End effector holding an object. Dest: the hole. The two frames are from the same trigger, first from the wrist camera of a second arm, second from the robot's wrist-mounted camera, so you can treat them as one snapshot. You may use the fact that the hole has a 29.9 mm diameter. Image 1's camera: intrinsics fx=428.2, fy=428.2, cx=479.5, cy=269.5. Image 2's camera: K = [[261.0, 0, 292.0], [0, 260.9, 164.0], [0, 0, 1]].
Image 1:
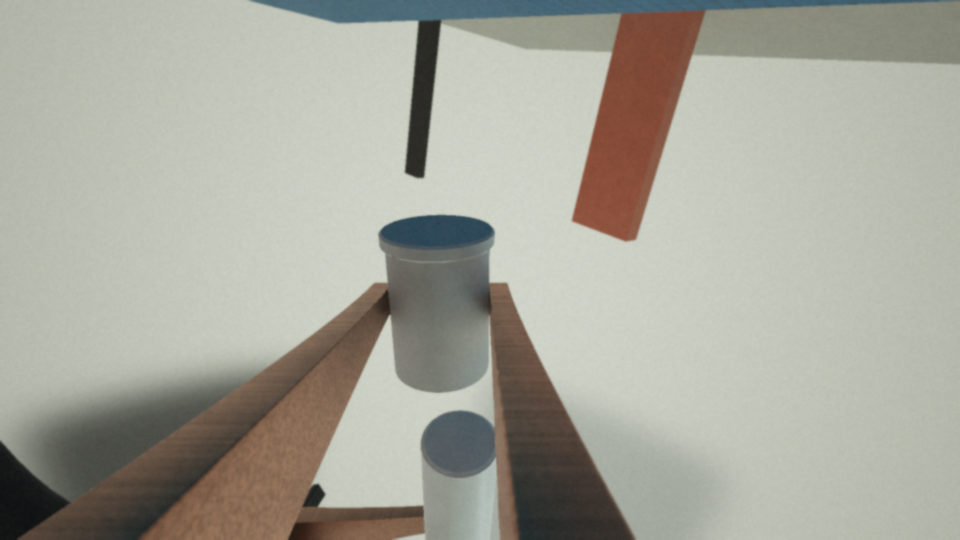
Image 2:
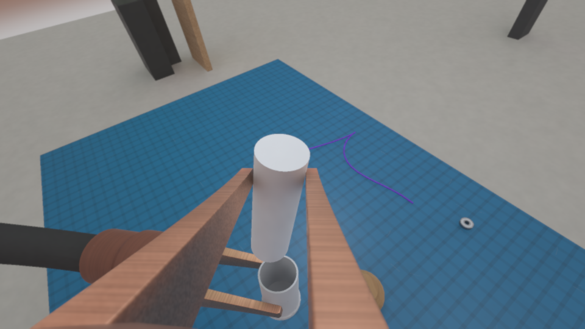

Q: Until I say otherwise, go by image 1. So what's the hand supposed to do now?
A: Tilt the object's rear end 10 deg toward the viewer, pivoting on its leading end. Move the object 5.5 mm to the left and 7.1 mm away from the viewer. Then guide it straight in.

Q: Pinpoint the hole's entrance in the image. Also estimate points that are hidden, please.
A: (442, 363)

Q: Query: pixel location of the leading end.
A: (460, 439)

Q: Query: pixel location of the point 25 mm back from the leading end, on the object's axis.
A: (458, 480)

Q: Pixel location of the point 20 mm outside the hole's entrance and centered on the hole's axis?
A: (444, 409)

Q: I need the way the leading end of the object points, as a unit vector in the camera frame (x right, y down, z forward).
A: [0.04, -0.85, -0.52]

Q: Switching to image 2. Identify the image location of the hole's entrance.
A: (278, 272)

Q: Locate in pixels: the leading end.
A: (269, 245)

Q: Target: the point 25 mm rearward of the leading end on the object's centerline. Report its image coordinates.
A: (272, 227)

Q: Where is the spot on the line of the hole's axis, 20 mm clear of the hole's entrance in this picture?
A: (276, 259)

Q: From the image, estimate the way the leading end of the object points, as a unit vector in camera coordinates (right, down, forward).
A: [-0.13, 0.71, 0.69]

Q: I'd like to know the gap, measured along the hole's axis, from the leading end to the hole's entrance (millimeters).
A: 28.2

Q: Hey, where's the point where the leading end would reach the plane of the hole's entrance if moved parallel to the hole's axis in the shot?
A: (272, 264)

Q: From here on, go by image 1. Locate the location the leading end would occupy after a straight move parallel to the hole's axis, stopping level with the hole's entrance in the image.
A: (458, 374)

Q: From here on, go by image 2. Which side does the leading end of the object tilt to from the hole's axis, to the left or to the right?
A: left

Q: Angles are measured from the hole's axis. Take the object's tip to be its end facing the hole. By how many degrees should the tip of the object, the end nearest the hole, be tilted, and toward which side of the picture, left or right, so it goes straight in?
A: 8° to the right
